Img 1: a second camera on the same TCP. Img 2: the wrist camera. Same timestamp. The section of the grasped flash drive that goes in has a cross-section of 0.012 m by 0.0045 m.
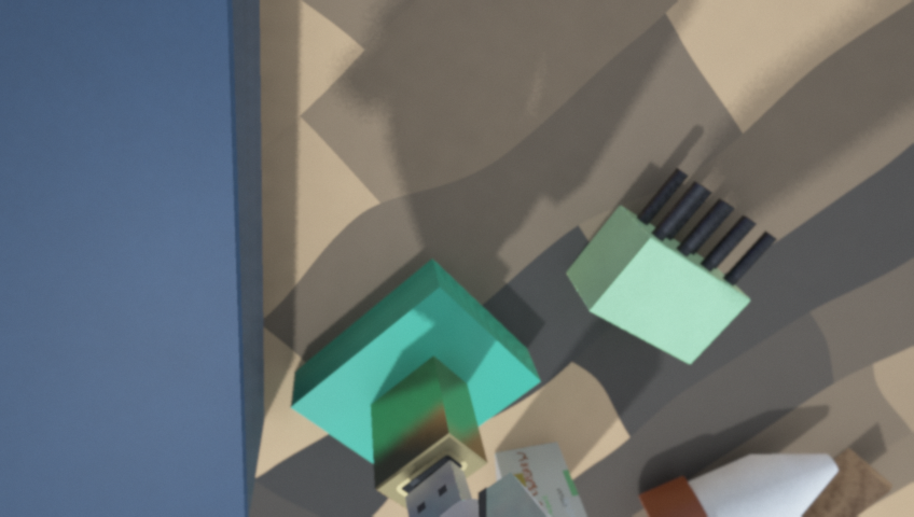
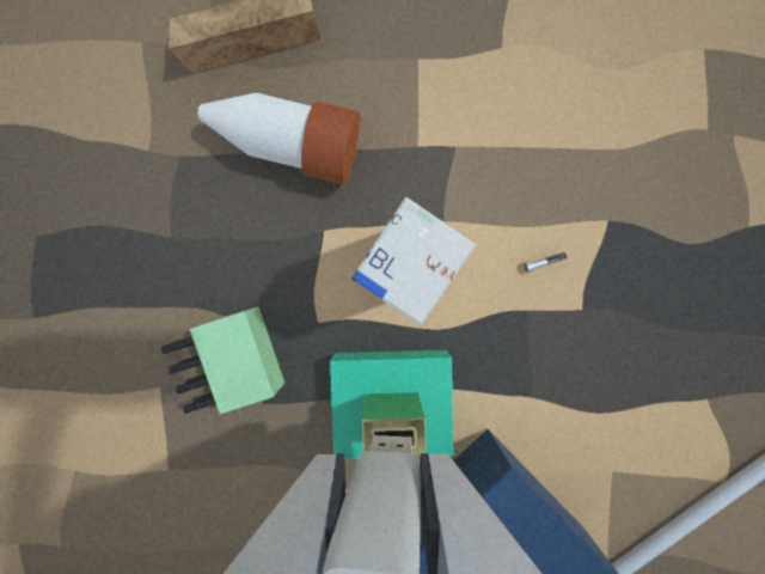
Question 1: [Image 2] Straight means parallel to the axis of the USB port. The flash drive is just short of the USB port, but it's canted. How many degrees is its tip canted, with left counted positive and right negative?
-6°
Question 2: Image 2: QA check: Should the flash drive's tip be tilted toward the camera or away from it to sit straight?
The tip should be tilted 2° away from the camera.
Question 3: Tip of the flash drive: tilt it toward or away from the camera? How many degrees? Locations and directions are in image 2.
Away, 2°
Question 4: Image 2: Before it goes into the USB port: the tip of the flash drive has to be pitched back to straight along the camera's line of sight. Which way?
Away from the lens
